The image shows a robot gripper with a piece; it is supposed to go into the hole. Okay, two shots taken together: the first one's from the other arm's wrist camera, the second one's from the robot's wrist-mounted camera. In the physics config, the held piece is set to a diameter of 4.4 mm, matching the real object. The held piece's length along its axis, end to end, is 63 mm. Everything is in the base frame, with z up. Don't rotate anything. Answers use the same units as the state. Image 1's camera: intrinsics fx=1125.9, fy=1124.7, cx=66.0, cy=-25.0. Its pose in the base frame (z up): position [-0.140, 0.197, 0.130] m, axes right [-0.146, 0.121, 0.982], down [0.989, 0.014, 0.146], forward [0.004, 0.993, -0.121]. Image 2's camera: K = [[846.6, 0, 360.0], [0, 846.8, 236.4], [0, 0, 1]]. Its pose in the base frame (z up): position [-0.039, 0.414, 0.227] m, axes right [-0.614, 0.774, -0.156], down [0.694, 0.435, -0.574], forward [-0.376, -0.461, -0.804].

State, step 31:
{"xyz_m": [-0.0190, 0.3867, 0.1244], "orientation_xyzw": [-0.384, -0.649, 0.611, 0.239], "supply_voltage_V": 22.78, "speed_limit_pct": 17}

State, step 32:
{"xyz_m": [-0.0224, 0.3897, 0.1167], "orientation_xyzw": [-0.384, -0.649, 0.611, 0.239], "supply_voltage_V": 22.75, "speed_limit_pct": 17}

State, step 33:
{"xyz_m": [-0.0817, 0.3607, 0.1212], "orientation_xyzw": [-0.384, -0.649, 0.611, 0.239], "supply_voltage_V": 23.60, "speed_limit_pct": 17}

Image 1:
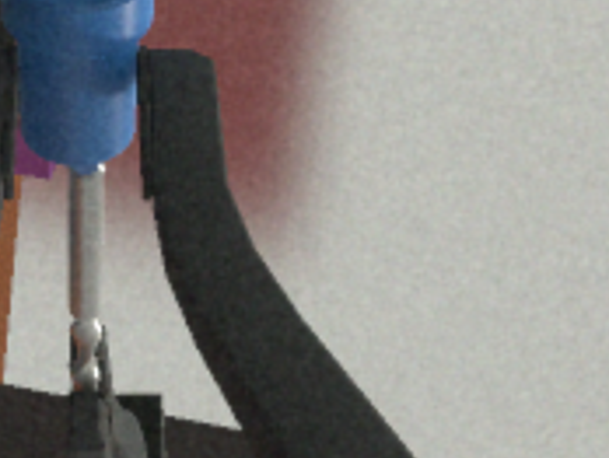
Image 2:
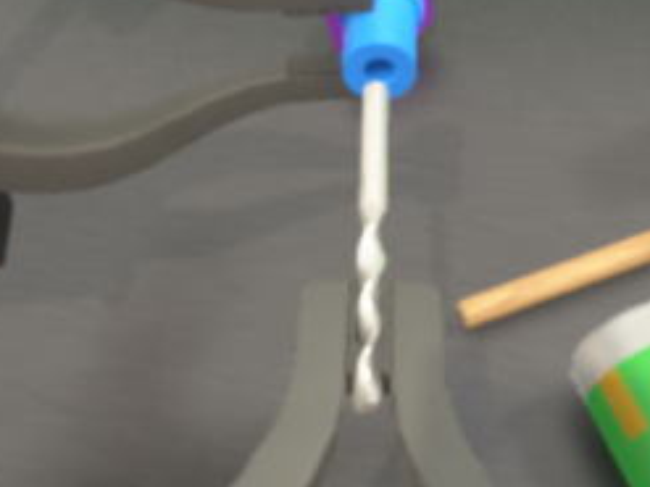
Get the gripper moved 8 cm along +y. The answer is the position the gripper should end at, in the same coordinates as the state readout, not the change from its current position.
[-0.0817, 0.4407, 0.1212]
